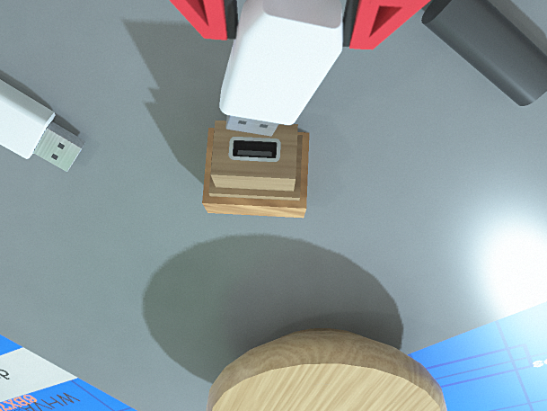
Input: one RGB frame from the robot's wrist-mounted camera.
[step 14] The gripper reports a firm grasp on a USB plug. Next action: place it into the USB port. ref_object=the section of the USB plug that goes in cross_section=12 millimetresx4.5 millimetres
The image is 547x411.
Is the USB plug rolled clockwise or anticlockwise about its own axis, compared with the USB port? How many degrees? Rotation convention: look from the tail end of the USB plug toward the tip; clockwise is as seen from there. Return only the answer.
clockwise, 2°
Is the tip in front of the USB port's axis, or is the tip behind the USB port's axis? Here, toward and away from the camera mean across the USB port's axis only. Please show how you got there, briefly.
Tip at (249, 124), USB port at (254, 149)
Gap along the axis ≈ 13.9 mm
Pushed straight in, it lands at (251, 144)
Its miss has a component of 5.2 px away from the viewer
Scale that way ≈ 3.36 px/mm
Offset = 5.2 / 3.36 = 1.5 mm
So: behind
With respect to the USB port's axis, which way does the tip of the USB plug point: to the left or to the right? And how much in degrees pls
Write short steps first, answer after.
Tip at (249, 124)
30 mm back along its center line: (276, 64)
If it were straight, that would be at (242, 64)
The difference has a component of 33.7 px to the right
At about 5.09 px/mm, that's 33.7 / 5.09 = 6.6 mm
Its tail end leans asin(6.6 / 30) = 13° that way, so its tip points to the left
So: left, 13°
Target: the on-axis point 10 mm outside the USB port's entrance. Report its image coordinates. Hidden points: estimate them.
(253, 136)
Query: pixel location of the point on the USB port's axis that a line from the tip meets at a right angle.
(252, 130)
